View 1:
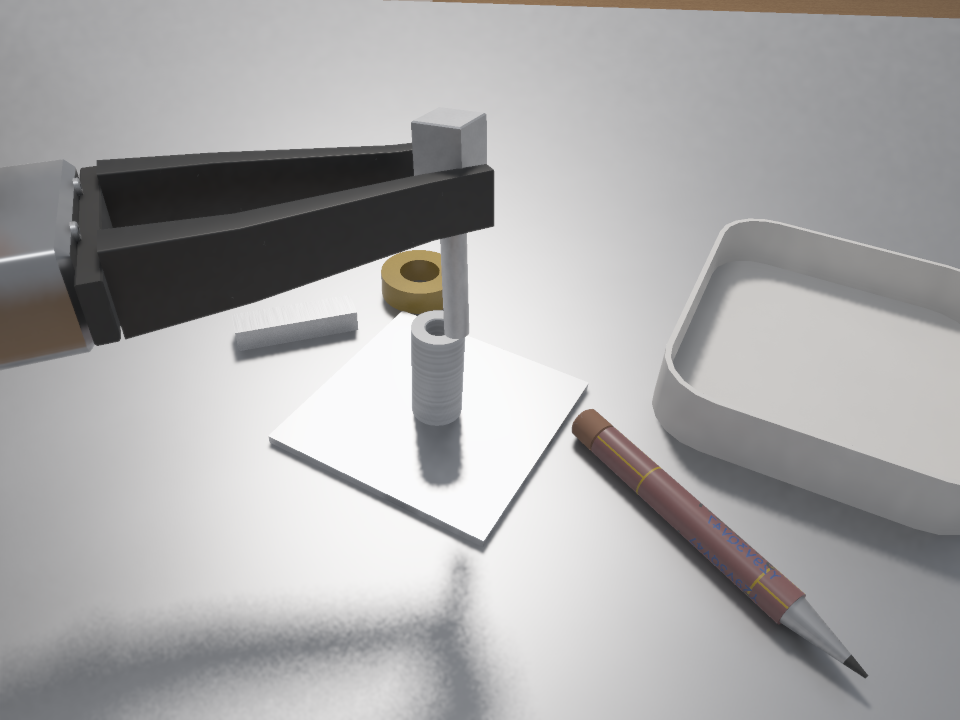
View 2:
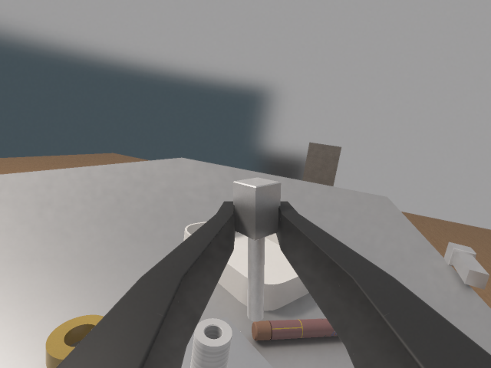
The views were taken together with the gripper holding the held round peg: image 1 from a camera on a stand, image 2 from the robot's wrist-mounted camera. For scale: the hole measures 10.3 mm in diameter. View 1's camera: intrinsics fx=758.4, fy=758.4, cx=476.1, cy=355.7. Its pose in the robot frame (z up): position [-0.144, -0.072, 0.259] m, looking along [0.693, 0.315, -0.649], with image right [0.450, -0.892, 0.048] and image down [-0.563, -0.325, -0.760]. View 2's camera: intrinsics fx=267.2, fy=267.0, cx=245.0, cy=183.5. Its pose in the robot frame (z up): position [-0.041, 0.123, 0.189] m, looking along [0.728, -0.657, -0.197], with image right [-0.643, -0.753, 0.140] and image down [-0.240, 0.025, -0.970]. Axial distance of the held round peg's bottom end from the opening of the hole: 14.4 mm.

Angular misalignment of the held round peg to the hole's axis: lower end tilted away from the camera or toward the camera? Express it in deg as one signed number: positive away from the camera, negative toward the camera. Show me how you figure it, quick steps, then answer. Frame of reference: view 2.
Lower end at (255, 316)
50 mm back along its center line: (256, 231)
If it were straight, that would be at (269, 232)
The difference has a component of 0.7 px toward the camera
At about 0.7 px/mm, that's 0.7 / 0.7 = 1.0 mm
Its top leans asin(1.0 / 50) = 1° that way, so its lower end points away from the camera
=> +1
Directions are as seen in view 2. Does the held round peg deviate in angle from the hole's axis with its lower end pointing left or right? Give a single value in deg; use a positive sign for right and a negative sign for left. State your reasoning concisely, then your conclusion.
Lower end at (255, 316)
50 mm back along its center line: (256, 231)
If it were straight, that would be at (269, 232)
The difference has a component of 13.4 px left
At about 1.93 px/mm, that's 13.4 / 1.93 = 6.9 mm
Its top leans asin(6.9 / 50) = 8° that way, so its lower end points right
=> +8
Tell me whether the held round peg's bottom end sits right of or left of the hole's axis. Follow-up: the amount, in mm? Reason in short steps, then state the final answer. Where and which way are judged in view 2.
Lower end at (255, 316), hole at (213, 331)
Gap along the axis ≈ 14.4 mm
Pushed straight in, it lands at (251, 338)
Its miss has a component of 38.8 px right
Scale that way ≈ 1.75 px/mm
Offset = 38.8 / 1.75 = 22.2 mm
=> Right, 22.2 mm
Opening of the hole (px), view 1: (438, 327)
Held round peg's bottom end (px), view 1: (456, 332)
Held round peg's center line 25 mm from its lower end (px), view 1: (454, 269)
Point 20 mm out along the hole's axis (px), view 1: (439, 285)
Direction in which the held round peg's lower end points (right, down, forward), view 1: [0.02, 0.84, 0.55]
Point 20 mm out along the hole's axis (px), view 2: (217, 300)
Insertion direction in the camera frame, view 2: [-0.14, 0.97, 0.20]
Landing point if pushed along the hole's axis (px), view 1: (455, 362)
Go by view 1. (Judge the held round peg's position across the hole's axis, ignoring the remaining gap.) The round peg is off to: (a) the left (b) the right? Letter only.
b
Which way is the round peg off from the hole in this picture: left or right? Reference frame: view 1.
right
